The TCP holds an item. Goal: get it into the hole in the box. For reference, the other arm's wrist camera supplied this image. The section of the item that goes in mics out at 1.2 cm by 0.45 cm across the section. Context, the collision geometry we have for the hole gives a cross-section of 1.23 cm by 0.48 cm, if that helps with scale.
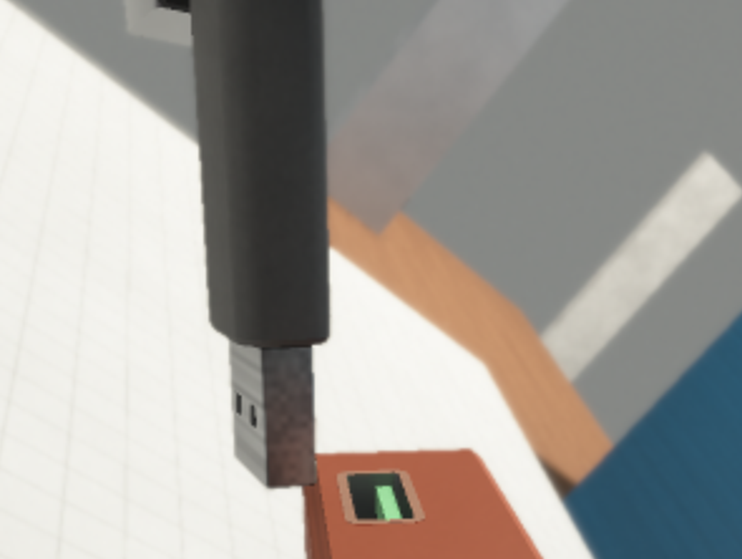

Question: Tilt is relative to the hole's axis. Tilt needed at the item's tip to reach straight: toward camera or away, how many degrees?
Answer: Away, 3°

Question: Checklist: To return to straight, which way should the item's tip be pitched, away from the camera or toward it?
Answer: The tip should be pitched 3° away from the camera.

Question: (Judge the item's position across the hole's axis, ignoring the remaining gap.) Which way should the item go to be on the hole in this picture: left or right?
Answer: right

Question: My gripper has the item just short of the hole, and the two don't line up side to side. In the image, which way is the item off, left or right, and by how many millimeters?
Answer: Left, 9.0 mm

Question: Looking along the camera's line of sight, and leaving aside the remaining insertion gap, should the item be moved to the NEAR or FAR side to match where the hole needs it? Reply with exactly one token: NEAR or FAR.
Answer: NEAR

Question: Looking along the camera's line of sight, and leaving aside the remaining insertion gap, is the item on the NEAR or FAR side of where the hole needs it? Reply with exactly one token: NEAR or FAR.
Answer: FAR

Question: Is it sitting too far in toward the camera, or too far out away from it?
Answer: Too far out away from it
